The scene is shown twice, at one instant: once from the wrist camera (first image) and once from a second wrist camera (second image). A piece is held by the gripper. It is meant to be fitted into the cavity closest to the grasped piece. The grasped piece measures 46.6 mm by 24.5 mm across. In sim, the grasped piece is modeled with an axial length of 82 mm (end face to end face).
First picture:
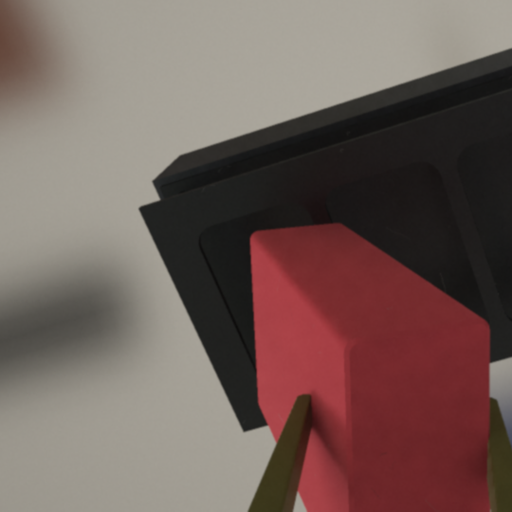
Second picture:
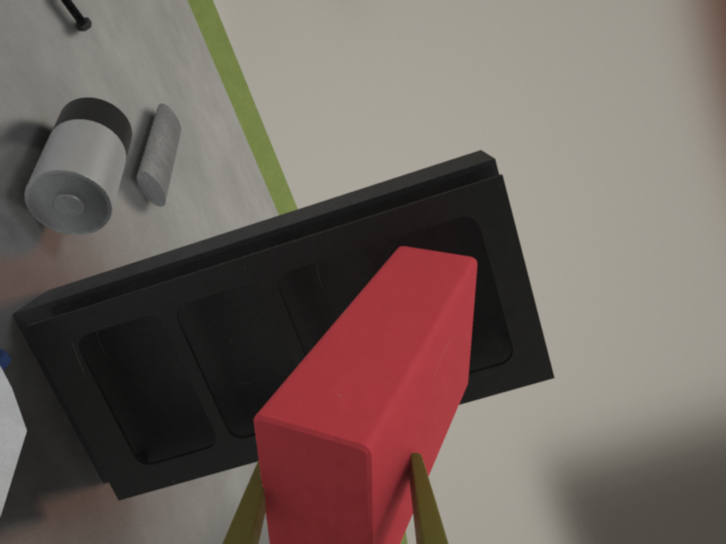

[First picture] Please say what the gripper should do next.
Tilt the piece's rear end 18 degrees left and 17 degrees to the far side, pivoting on its tip. Turn it 19 degrees counterclockwise, as seen from its rear end. Move the piece 5 mm left and 3 mm to the far side. Then slide it straight in.
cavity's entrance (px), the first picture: (284, 302)
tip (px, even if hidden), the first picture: (301, 314)
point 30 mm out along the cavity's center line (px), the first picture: (261, 362)
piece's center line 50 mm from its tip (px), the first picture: (361, 390)
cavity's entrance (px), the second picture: (450, 303)
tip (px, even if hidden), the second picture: (434, 318)
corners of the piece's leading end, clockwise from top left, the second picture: (399, 246), (475, 258), (466, 384), (398, 368)
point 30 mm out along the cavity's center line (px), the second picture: (464, 341)
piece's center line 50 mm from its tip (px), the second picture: (374, 419)
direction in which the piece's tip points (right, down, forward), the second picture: [0.39, -0.43, 0.81]
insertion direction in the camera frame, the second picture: [0.01, -0.31, 0.95]
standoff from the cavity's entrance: 9 mm
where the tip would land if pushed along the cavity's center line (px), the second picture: (430, 307)
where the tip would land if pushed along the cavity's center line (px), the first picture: (307, 297)
